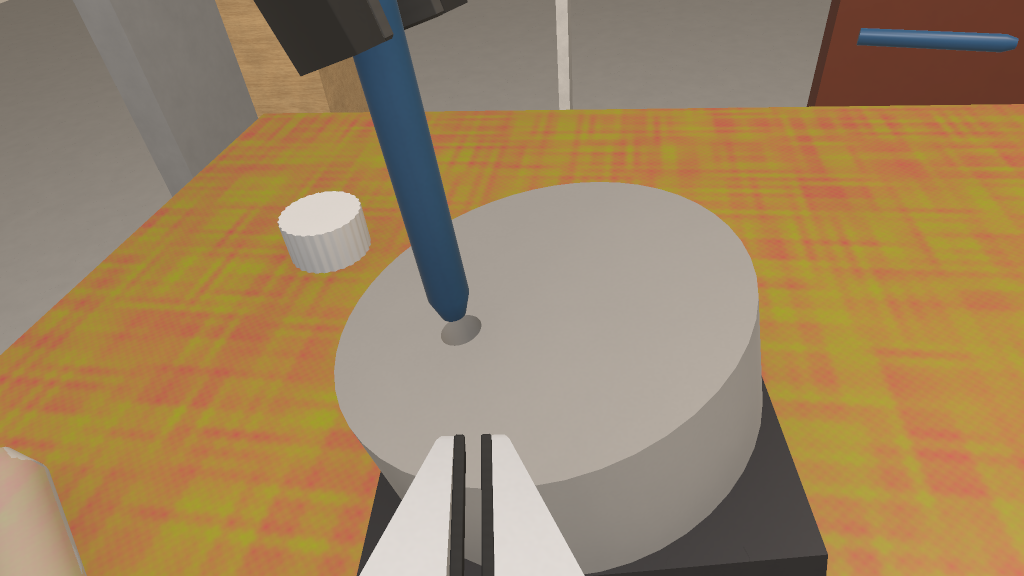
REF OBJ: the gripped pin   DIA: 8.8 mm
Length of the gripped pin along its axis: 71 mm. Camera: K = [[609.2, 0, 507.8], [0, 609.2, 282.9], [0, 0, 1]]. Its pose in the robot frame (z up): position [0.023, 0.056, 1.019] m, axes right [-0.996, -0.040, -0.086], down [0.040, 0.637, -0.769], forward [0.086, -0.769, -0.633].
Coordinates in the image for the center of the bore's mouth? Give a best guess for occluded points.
(461, 330)

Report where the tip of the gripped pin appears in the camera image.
(453, 313)

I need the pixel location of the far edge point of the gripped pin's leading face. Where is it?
(450, 306)

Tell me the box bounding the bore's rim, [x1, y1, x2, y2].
[440, 315, 481, 345]

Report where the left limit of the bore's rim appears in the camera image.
(441, 339)

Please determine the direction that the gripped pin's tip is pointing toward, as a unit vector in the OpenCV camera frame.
[0.15, 0.78, 0.61]

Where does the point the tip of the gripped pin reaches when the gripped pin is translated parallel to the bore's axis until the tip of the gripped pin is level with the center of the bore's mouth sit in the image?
(462, 331)

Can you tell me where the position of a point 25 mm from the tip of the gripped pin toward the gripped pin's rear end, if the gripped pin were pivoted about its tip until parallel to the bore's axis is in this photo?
(409, 217)

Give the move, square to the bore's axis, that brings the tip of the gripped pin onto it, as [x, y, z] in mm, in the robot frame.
[0.3, -0.6, -0.1]

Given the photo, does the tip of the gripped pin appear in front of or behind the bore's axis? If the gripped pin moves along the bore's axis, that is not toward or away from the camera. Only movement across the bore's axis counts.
in front

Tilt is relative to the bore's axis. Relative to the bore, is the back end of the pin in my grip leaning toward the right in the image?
Yes

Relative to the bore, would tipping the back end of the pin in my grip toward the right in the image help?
No

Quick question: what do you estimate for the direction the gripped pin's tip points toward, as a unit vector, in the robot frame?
[-0.07, 0.02, -1.00]

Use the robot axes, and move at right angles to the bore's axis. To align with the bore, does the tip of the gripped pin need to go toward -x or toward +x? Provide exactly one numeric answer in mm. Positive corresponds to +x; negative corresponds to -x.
0.3
